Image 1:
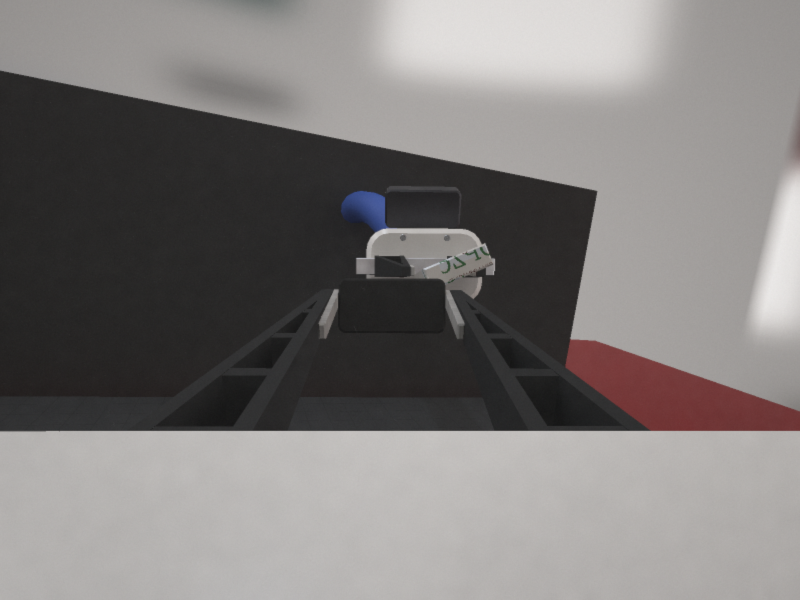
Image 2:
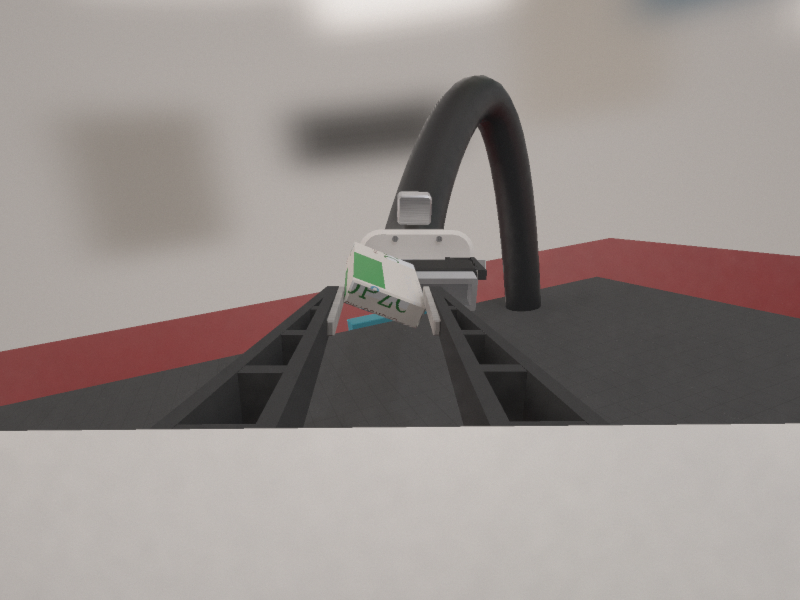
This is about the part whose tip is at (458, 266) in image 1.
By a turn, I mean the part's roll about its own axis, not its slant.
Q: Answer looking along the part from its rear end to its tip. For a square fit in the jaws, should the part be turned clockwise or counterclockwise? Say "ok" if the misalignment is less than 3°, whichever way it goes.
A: Counterclockwise
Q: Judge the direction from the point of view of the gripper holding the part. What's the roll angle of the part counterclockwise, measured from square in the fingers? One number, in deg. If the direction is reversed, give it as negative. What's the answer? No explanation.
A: -23
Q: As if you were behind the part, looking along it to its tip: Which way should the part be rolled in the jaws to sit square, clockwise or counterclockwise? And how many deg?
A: Counterclockwise, 23°
